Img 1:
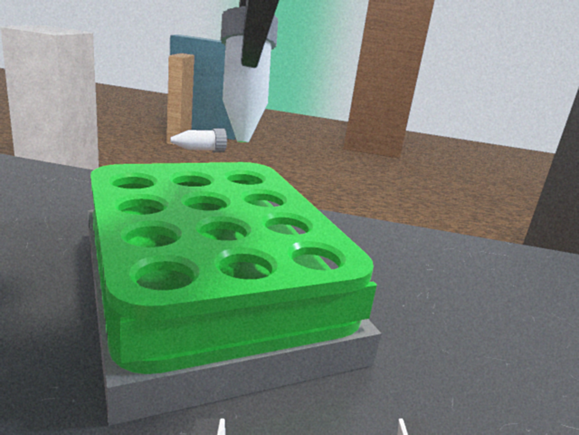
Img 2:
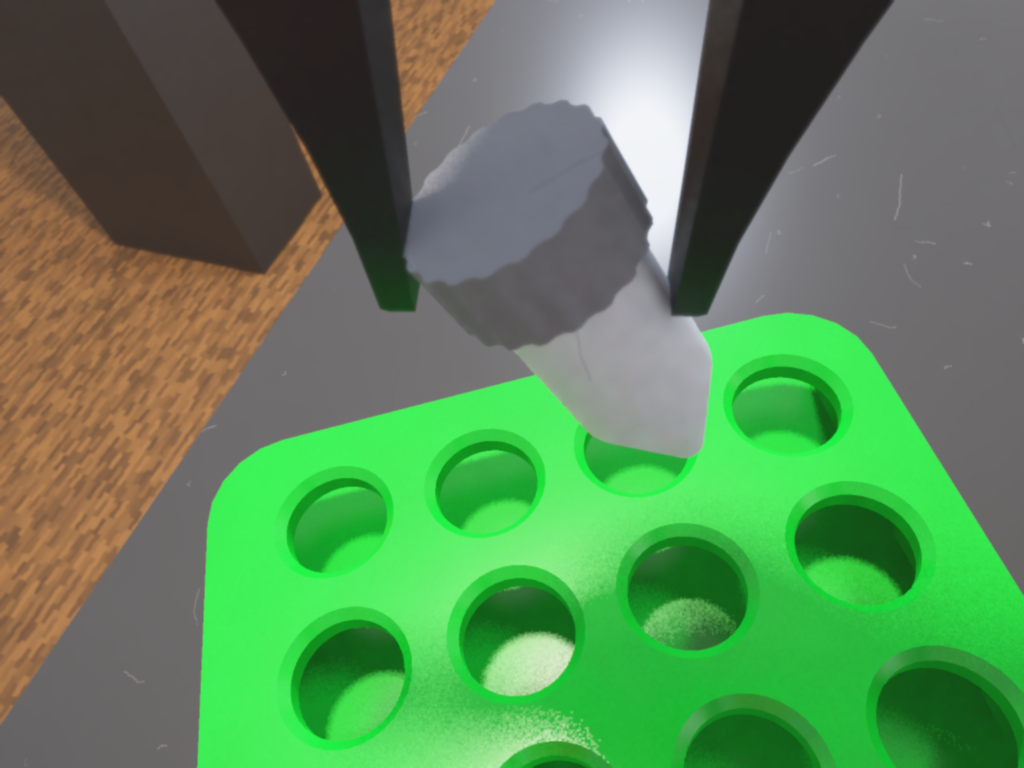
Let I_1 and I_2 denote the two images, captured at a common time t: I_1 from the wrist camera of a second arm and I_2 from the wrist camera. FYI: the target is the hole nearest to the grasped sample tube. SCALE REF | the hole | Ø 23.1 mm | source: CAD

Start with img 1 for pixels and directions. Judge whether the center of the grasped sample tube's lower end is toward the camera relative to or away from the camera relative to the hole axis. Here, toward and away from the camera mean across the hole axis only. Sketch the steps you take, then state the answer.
Img 1: lower end at [242, 141], hole at [223, 227]
Img 2: lower end at [687, 443], hole at [686, 587]
Let g be the gap along the axis, d the offset away from img 1's camera, and s the offset to the right in img 1
s ≈ 5.7 mm
In img 1 it looks 39.5 mm out along the axis: 0.9 g + 0.44 d - 0.01 s = 39.5
In img 2 it looks -1.0 mm across the axis (right is positive): -1.0 d - 0.05 s = -1.0
Solving: g = 43.6 mm, d = 0.7 mm
Final answer: Away

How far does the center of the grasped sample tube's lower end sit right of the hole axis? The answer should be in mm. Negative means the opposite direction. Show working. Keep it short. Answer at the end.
Lower end at [242, 141], hole at [223, 227]
Gap along the axis ≈ 43.6 mm
Pushed straight in, it lands at [235, 227]
Its miss has a component of 11.8 px right
Scale that way ≈ 2.06 px/mm
Offset = 11.8 / 2.06 = 5.7 mm
Final answer: 5.7

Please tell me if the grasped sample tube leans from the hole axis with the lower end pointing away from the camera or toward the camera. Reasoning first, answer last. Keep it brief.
If it were straight, the grasped sample tube would be seen about 75° from end-on
It's seen about 96° from end-on
Its top leans 96 - 75 = 21° away from the camera, so its lower end points toward the camera
Final answer: Toward
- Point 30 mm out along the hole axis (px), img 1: [228, 169]
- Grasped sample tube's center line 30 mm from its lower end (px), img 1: [246, 75]
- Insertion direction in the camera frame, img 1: [-0.12, 0.91, 0.39]
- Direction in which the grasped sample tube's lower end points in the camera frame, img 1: [-0.06, 1.00, 0.03]
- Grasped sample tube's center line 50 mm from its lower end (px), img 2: [524, 224]
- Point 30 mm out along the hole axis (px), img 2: [690, 517]
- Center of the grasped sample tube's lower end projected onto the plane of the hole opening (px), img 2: [682, 559]

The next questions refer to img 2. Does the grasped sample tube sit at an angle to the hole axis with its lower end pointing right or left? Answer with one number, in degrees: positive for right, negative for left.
22

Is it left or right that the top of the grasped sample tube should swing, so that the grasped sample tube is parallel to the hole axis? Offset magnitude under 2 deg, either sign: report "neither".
Right
